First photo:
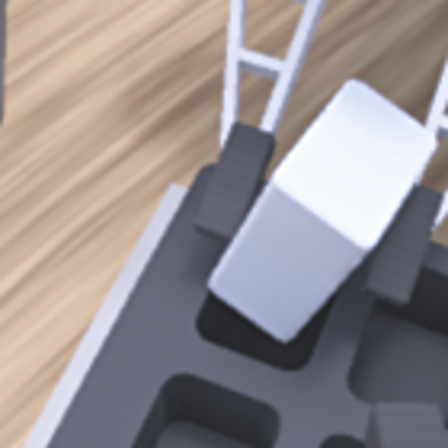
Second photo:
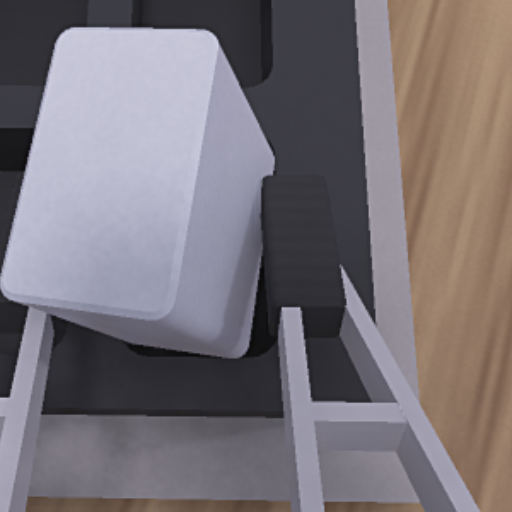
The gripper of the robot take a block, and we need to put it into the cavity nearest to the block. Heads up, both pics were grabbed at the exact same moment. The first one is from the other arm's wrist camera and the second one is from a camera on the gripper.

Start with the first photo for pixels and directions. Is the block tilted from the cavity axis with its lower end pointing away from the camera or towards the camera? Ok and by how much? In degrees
2.8° away

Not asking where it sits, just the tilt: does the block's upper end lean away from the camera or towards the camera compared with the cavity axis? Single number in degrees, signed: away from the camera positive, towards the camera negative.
-2.8

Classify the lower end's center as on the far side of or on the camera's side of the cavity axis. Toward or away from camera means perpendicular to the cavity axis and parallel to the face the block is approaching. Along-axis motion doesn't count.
far side

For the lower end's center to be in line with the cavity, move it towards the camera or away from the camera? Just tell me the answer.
towards

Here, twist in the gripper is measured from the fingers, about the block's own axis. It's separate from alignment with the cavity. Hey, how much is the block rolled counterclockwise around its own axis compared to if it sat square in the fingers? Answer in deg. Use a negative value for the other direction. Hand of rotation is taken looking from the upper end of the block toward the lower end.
-9.0

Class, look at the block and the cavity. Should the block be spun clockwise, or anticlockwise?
anticlockwise

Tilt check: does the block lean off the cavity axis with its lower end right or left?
left
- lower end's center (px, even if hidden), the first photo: (283, 262)
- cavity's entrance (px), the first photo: (276, 285)
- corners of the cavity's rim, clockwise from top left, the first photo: (253, 203), (358, 241), (302, 378), (187, 334)
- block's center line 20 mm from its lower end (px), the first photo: (321, 211)
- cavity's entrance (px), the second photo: (199, 237)
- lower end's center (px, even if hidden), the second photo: (199, 244)
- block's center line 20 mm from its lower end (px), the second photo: (159, 207)
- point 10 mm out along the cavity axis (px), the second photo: (200, 220)
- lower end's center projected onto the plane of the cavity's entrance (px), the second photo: (199, 252)
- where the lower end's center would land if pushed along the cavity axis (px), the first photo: (280, 277)

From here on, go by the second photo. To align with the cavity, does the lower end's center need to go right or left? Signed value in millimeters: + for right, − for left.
0

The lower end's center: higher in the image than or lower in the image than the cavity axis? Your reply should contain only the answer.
lower

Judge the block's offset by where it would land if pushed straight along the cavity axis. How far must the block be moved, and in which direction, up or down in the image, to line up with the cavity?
2 mm up
